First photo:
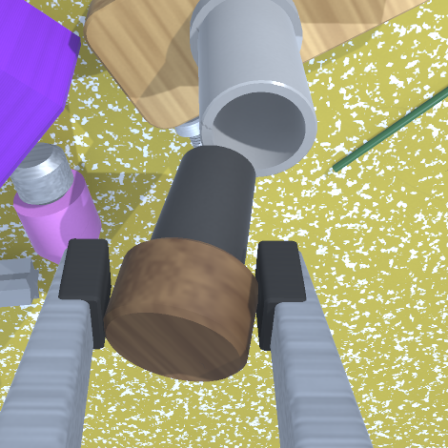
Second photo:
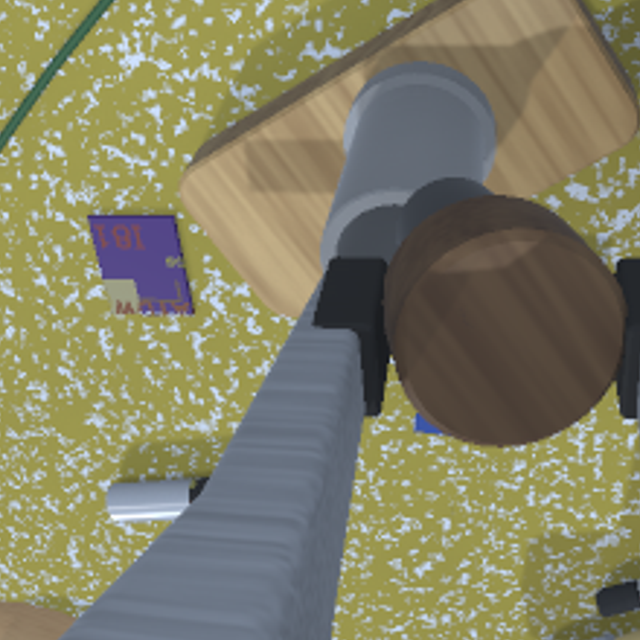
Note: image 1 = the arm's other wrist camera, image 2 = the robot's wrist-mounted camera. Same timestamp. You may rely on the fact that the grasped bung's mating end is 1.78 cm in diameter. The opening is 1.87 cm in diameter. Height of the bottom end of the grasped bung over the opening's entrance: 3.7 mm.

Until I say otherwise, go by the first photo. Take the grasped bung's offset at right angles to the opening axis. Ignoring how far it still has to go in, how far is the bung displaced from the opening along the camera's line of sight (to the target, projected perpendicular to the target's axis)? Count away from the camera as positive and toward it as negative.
+6 mm

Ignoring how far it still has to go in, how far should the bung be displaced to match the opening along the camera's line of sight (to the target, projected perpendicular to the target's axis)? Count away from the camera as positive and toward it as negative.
-6 mm

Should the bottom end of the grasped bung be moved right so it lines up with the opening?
yes

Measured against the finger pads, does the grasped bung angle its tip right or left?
right

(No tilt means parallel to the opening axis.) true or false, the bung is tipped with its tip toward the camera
true

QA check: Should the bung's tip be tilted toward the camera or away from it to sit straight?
The tip should be tilted 11° away from the camera.
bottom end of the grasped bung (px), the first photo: (217, 171)
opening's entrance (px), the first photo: (258, 132)
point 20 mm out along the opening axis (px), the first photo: (267, 196)
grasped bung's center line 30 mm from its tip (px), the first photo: (184, 300)
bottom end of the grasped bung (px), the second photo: (452, 231)
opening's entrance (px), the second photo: (399, 260)
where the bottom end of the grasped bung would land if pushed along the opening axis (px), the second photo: (453, 218)
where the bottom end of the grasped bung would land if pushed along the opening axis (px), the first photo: (217, 160)
